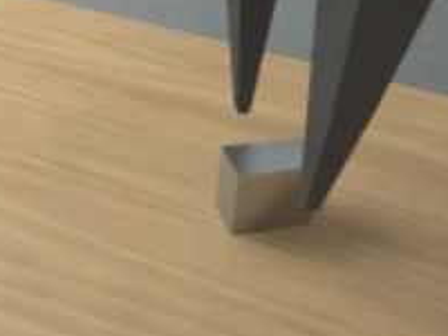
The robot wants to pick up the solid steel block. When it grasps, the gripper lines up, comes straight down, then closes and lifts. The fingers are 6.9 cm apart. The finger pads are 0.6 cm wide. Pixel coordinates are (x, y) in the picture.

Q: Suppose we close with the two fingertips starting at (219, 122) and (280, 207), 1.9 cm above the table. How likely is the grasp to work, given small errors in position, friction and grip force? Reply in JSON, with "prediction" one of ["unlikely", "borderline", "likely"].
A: {"prediction": "likely"}
